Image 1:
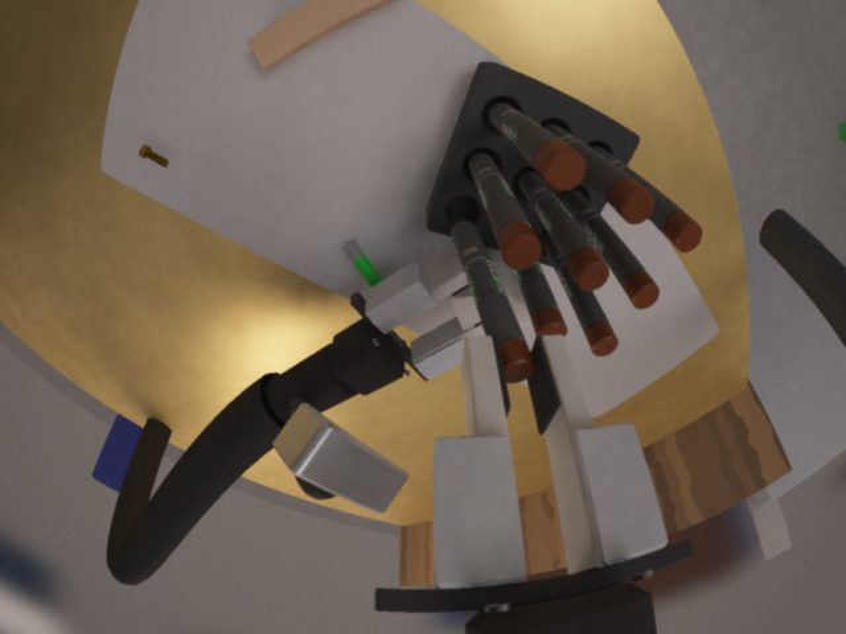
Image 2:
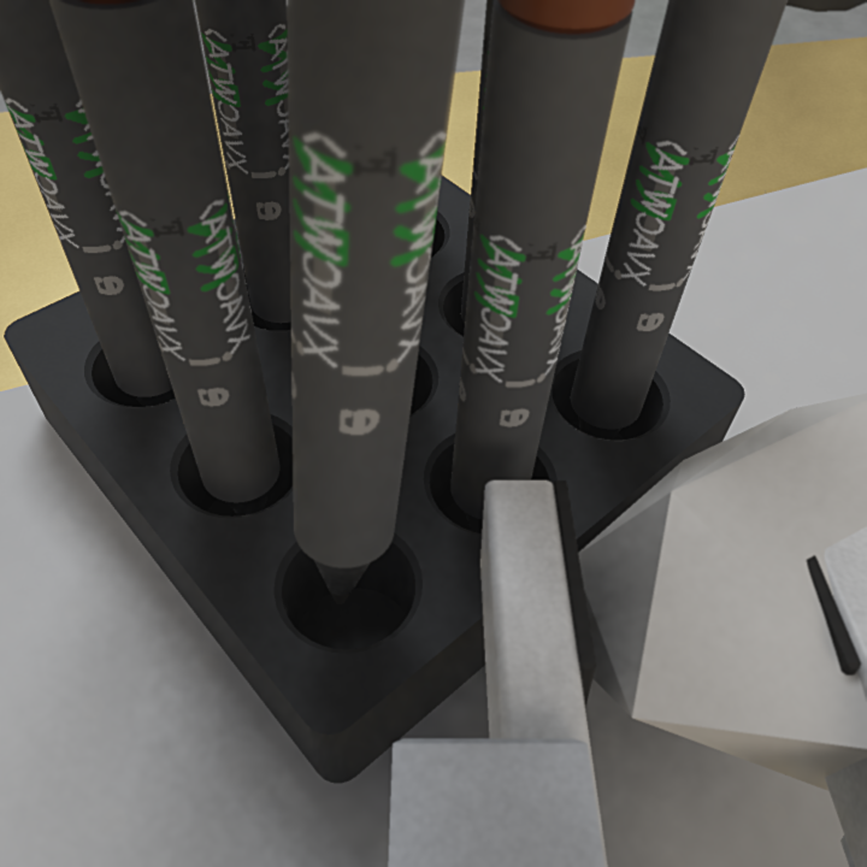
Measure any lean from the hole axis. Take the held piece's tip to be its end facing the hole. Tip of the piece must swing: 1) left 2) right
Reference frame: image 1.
2
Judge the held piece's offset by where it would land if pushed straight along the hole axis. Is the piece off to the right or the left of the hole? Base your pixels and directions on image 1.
It's off to the left.
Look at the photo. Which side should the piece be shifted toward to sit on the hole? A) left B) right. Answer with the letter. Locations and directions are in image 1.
B
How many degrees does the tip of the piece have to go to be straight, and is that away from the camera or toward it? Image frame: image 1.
3°, away from the camera
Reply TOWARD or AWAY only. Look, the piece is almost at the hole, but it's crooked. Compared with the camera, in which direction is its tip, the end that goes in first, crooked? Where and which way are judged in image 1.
TOWARD
